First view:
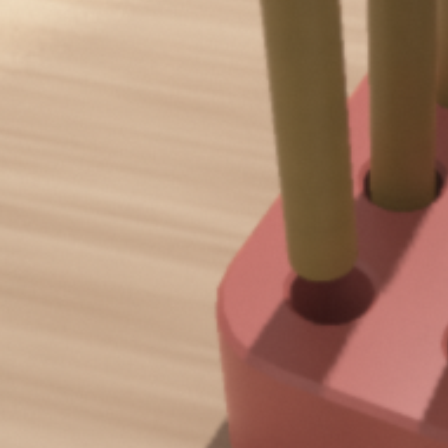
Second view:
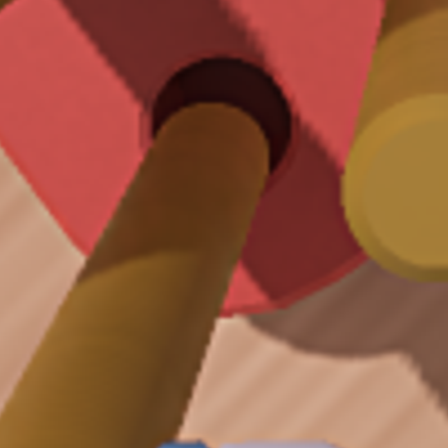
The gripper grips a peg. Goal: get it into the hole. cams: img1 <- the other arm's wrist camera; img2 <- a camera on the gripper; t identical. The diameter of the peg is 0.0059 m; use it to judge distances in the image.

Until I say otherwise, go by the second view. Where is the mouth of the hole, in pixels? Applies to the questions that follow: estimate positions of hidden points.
[219, 128]
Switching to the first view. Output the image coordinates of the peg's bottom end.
[323, 260]
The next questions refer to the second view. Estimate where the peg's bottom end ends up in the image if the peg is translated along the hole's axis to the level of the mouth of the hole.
[219, 140]
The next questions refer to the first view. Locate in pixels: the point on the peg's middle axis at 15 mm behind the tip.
[311, 130]
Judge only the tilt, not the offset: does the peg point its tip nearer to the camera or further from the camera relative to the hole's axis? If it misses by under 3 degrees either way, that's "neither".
neither
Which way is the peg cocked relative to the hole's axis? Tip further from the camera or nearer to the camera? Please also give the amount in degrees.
0.8 degrees further
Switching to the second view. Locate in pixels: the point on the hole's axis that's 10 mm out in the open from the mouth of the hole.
[197, 171]
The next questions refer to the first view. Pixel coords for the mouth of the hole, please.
[331, 289]
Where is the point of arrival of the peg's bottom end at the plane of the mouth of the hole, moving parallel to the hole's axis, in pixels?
[324, 291]
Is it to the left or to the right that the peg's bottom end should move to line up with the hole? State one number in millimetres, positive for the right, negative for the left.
0.6
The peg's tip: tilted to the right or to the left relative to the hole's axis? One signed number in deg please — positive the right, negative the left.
1.5
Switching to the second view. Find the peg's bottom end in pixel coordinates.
[211, 157]
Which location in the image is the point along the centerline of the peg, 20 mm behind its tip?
[159, 274]
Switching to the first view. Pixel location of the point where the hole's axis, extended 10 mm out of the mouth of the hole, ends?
[327, 206]
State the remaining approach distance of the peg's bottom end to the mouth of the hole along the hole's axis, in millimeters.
4.0 mm
